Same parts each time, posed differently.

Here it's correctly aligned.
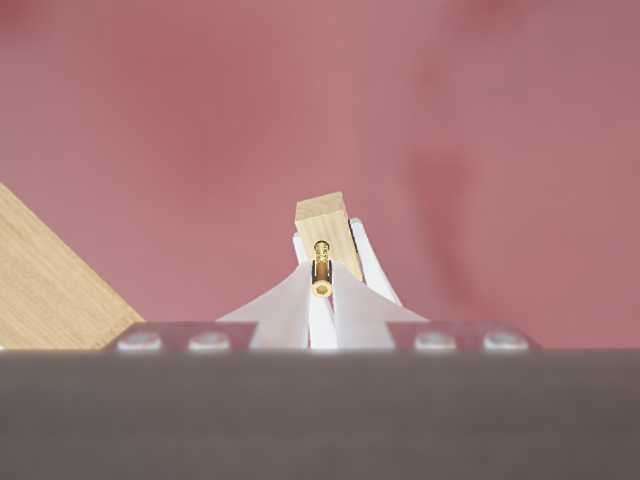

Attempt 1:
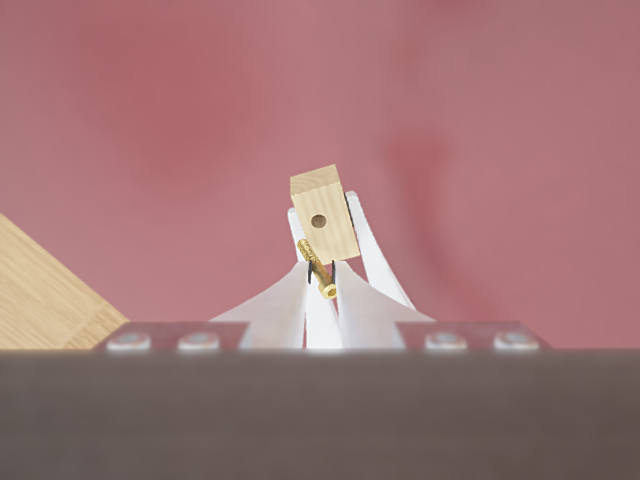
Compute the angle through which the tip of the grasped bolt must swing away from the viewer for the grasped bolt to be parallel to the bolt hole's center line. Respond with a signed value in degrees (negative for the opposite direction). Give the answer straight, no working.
10.5
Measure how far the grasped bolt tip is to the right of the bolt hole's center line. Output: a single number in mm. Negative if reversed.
-7.9
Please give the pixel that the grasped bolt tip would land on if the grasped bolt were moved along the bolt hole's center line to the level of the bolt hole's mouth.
(301, 238)

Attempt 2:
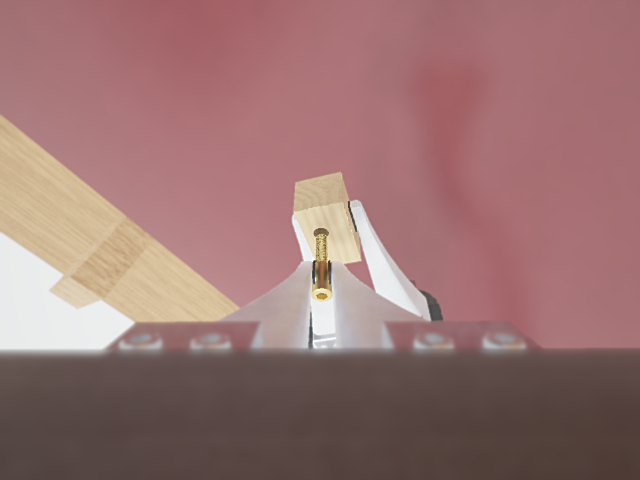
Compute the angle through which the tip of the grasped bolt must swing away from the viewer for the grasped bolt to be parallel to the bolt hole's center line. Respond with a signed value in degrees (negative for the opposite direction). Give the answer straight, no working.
-0.3
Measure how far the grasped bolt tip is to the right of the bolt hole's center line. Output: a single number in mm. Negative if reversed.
0.3
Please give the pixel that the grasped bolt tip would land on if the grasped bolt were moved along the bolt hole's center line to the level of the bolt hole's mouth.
(321, 233)

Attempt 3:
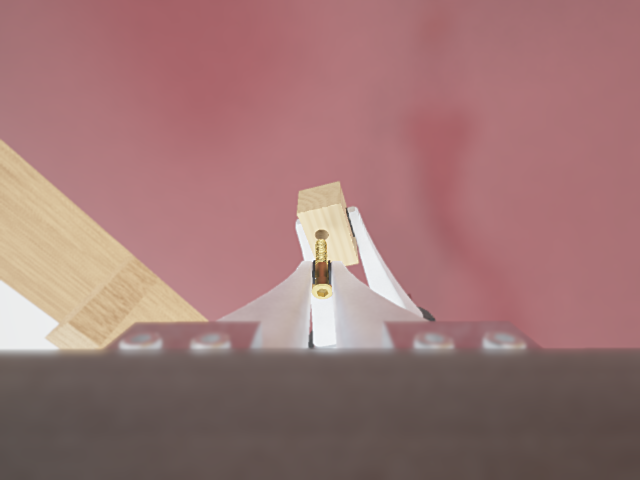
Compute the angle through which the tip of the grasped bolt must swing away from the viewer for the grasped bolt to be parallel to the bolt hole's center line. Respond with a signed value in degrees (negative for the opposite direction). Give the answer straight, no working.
-2.3
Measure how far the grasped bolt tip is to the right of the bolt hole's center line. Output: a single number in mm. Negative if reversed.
-0.4
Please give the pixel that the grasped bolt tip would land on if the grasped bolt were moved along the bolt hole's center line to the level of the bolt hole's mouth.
(320, 221)

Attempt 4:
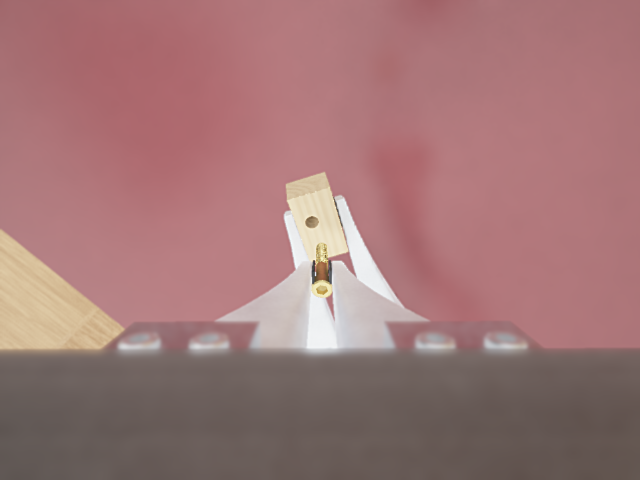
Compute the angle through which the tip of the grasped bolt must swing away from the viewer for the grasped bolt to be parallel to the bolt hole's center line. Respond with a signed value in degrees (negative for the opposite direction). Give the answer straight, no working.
-2.0
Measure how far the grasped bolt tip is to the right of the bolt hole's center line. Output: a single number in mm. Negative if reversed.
2.0
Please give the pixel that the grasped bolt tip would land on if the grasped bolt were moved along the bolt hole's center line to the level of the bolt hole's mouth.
(316, 222)

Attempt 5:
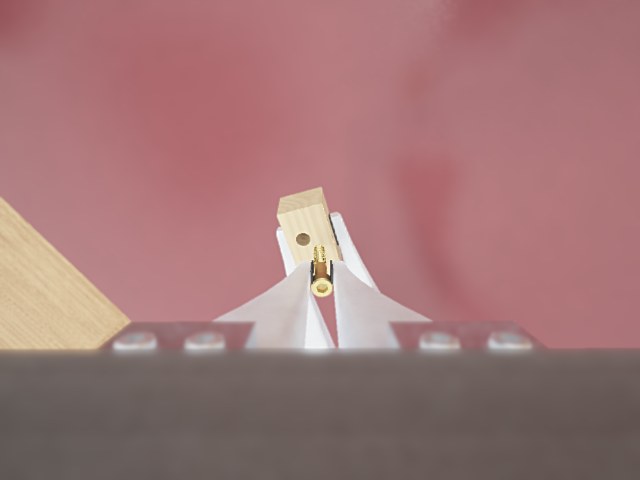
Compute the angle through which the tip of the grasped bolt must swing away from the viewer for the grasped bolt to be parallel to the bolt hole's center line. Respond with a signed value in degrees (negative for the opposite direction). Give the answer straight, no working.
-2.3
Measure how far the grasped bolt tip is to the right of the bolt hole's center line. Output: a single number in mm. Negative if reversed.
6.8
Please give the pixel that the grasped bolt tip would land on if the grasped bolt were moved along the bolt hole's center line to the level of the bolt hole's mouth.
(318, 239)

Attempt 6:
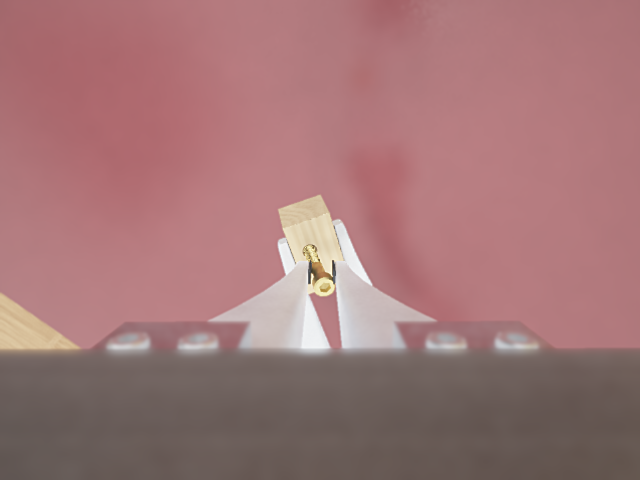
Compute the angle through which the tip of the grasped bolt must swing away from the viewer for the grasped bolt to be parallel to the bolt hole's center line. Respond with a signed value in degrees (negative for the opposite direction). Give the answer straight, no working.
-3.2
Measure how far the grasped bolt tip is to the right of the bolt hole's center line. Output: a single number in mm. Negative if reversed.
-0.2
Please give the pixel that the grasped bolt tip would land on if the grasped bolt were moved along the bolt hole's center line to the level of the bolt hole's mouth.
(308, 247)
